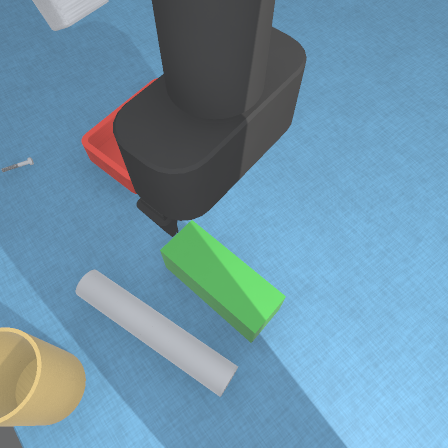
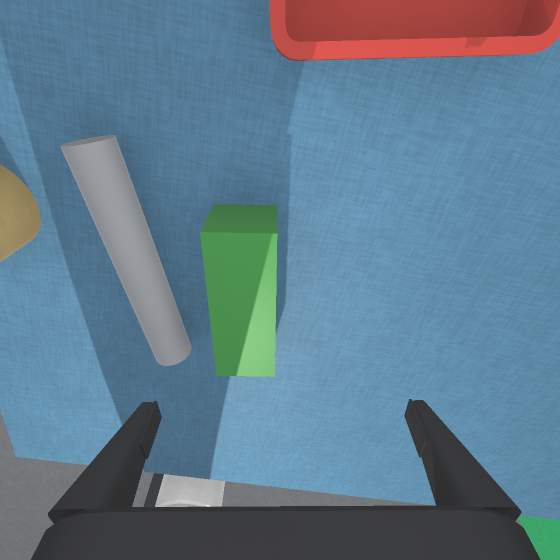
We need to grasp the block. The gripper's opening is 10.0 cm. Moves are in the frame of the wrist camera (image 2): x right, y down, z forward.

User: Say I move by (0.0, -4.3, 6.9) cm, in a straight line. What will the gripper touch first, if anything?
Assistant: Nothing

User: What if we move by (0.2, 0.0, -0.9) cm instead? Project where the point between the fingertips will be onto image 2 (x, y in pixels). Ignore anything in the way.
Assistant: (287, 416)

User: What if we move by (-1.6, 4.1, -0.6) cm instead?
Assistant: (242, 518)

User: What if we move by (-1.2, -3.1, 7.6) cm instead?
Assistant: (262, 313)

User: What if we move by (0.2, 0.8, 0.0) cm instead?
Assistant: (286, 428)

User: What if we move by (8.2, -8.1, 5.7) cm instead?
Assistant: (423, 229)

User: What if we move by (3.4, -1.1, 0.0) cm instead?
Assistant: (365, 380)

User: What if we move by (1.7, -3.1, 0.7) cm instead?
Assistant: (323, 328)

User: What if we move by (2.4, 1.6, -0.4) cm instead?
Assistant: (344, 453)
